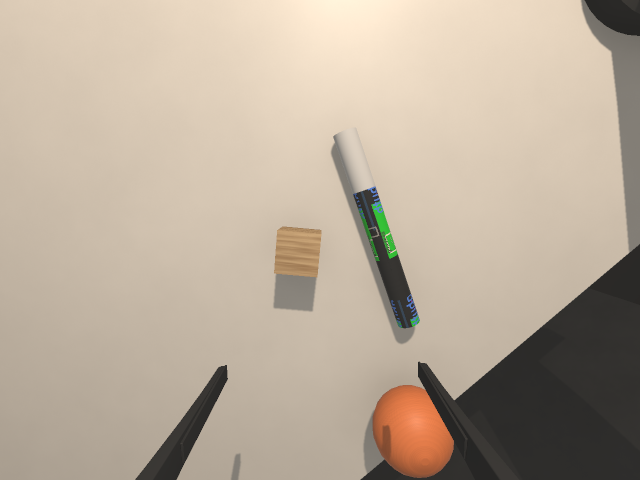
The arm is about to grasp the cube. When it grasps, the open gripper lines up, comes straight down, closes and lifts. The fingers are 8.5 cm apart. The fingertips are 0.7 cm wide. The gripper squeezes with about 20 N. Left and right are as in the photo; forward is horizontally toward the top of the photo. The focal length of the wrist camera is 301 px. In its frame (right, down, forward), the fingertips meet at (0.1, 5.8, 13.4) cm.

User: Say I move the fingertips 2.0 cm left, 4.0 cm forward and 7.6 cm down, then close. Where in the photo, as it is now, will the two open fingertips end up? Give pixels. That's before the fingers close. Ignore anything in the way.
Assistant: (229, 254) and (354, 252)

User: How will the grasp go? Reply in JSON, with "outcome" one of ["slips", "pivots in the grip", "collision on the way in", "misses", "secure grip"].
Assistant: {"outcome": "secure grip"}

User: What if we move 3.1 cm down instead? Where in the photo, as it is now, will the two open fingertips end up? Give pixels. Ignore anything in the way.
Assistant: (244, 340) and (399, 337)

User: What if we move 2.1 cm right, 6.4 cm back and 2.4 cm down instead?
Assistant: (284, 455) and (437, 453)
